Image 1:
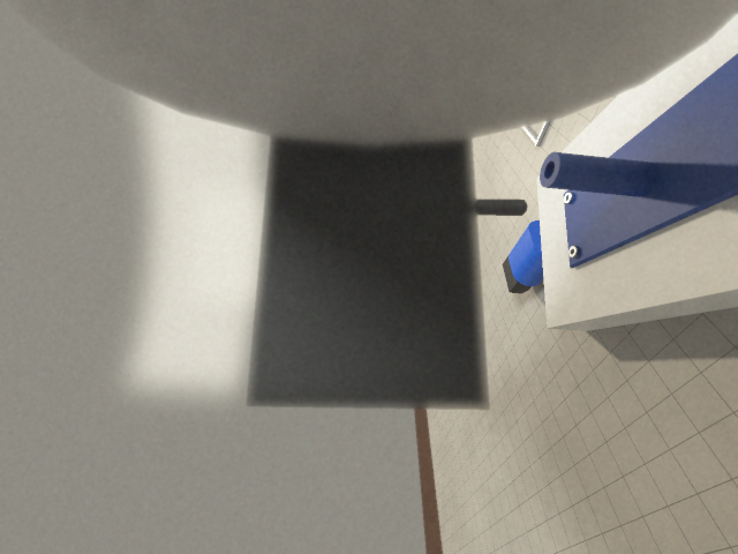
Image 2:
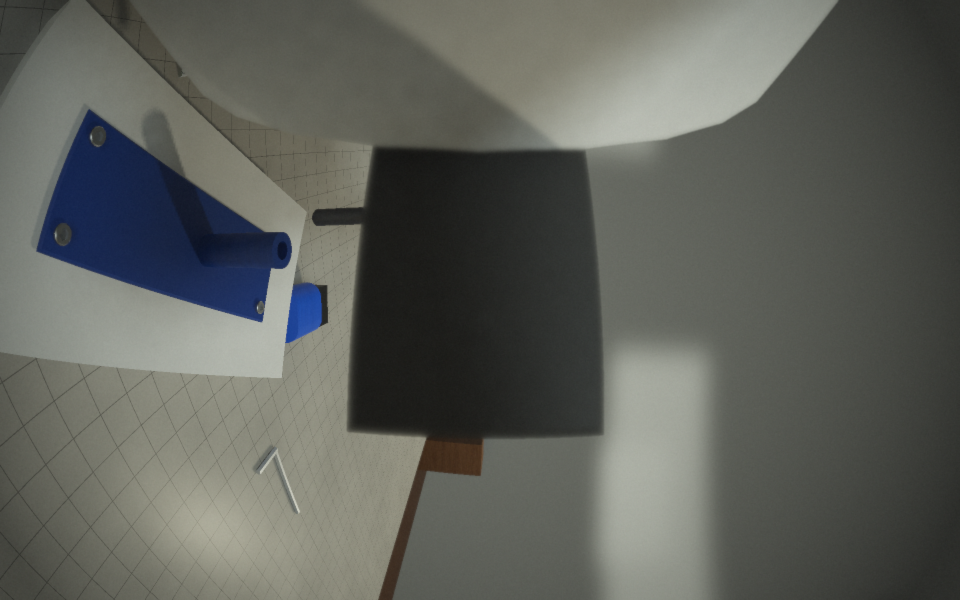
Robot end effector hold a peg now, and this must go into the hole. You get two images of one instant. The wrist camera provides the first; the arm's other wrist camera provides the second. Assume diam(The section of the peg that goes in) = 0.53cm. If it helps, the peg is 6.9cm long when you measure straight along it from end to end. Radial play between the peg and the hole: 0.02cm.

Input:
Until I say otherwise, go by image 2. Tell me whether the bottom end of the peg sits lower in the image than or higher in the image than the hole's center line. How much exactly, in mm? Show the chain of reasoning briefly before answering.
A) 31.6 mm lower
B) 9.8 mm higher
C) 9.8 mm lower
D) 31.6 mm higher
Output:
Tip at [314, 217], hole at [282, 250]
Gap along the axis ≈ 6.6 mm
Pushed straight in, it lands at [296, 218]
Its miss has a component of 32.0 px up in the image
Scale that way ≈ 3.26 px/mm
Offset = 32.0 / 3.26 = 9.8 mm
Answer: B
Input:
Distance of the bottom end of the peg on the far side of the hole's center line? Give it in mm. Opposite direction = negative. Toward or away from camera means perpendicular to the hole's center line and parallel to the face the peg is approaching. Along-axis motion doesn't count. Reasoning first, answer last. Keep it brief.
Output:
Image 2: tip at [314, 217], hole at [282, 250]
Image 1: tip at [524, 207], hole at [549, 170]
Let g be the gap along the axis, d the offset away from image 2's camera, and s the offset downward in image 2
s ≈ -9.8 mm
In image 2 it looks 9.7 mm out along the axis: 0.83 g + 0.55 d + 0.03 s = 9.7
In image 1 it looks 12.2 mm across the axis (down is positive): 0.84 d - 0.55 s = 12.2
Solving: g = 6.7 mm, d = 8.1 mm
Answer: 8.1
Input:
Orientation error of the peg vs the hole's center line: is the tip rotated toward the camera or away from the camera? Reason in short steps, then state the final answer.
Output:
If it were straight, the peg would be seen about 61° from end-on
It's seen about 66° from end-on
Its tail end leans 66 - 61 = 5° away from the camera, so its tip points toward the camera
Answer: toward
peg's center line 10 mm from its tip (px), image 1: [494, 207]
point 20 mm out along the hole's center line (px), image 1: [489, 163]
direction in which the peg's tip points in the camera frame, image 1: [1.00, 0.01, 0.00]
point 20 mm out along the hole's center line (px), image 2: [341, 251]
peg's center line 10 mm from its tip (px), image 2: [344, 216]
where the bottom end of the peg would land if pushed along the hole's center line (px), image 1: [544, 209]
